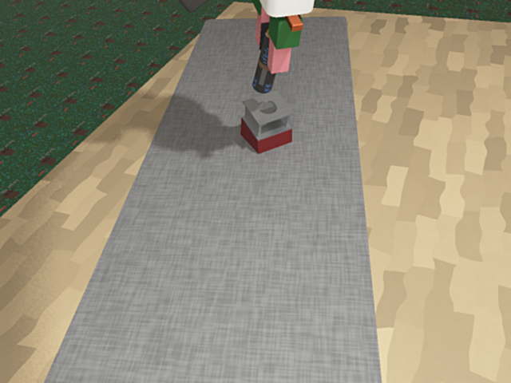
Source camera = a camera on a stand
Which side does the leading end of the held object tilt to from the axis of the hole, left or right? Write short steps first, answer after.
Leading end at [262, 86]
20 mm back along its center line: [265, 72]
If it were straight, that would be at [263, 71]
The difference has a component of 2.6 px right
At about 0.98 px/mm, that's 2.6 / 0.98 = 2.7 mm
Its rear end leans asin(2.7 / 20) = 8° that way, so its leading end points left
=> Left
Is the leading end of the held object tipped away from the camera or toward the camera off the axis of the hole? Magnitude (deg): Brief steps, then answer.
If it were straight, the held object would be seen about 49° from end-on
It's seen about 44° from end-on
Its rear end leans 49 - 44 = 5° toward the camera, so its leading end points away from the camera
=> Away, 5 deg
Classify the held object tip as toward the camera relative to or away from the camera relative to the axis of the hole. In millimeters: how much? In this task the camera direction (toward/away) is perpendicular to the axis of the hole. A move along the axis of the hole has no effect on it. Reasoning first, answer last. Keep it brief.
Leading end at [262, 86], hole at [267, 107]
Gap along the axis ≈ 32.3 mm
Pushed straight in, it lands at [260, 108]
Its miss has a component of 2.2 px toward the camera
Scale that way ≈ 0.63 px/mm
Offset = 2.2 / 0.63 = 3.5 mm
=> Toward, 3.5 mm
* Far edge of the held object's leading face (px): [262, 79]
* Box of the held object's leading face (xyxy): [252, 78, 271, 93]
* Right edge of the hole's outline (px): [277, 108]
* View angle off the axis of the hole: 47 deg
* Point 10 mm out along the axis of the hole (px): [268, 100]
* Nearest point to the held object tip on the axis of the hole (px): [269, 84]
